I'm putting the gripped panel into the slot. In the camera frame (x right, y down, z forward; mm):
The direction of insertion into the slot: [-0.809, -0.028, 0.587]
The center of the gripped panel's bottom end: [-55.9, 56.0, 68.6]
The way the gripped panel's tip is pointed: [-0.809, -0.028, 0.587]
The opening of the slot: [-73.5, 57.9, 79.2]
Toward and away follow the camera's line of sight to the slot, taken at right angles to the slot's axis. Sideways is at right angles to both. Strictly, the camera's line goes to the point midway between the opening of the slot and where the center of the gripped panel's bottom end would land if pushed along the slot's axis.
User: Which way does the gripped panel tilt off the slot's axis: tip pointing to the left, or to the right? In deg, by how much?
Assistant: 0°
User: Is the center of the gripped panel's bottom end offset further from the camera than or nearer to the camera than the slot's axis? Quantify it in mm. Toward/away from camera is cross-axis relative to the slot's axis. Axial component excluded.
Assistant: 1.7 mm nearer
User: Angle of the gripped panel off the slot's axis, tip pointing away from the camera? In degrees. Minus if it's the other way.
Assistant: 0
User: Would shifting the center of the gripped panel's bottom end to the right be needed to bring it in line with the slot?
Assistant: no
